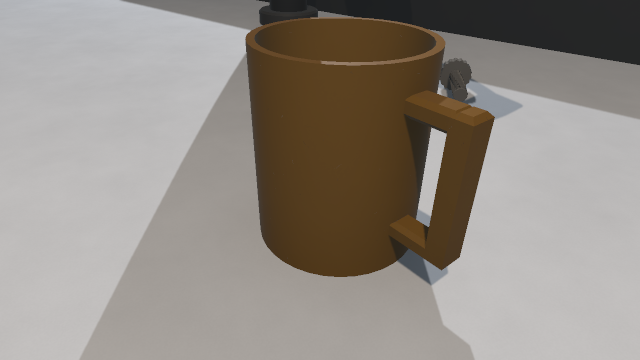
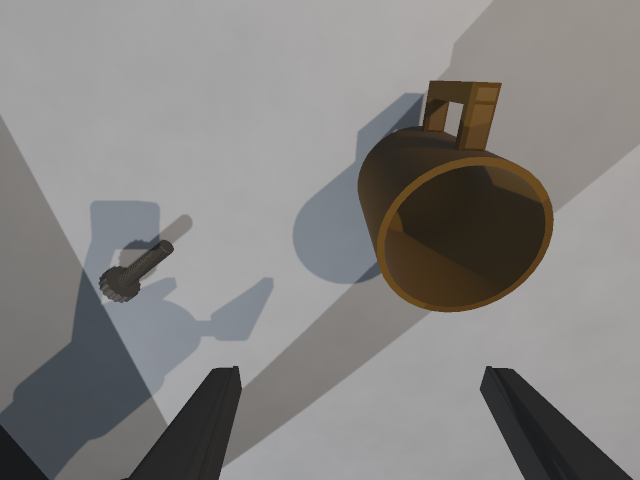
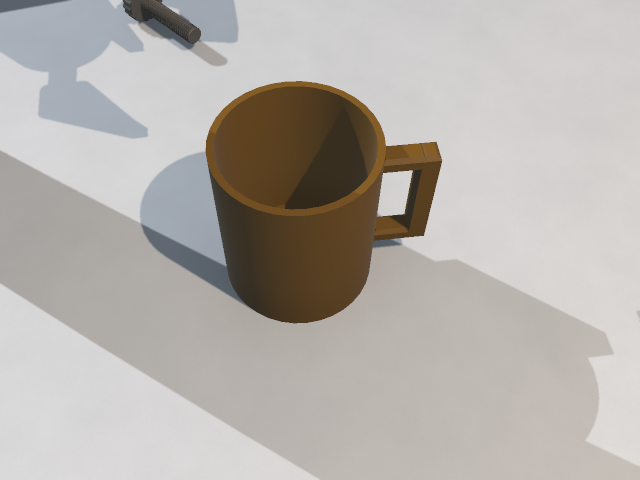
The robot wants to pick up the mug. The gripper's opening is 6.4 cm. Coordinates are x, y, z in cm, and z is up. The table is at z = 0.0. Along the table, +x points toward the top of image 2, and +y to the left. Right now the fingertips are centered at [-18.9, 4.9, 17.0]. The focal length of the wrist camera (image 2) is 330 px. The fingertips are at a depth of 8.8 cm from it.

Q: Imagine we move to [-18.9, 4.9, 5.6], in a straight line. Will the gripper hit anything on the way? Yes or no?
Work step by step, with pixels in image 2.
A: Path of the gripper's tip: [361, 377] to [340, 215]
Height above the table: 17.0 cm to 5.6 cm
Nothing is in the way.
Answer: No
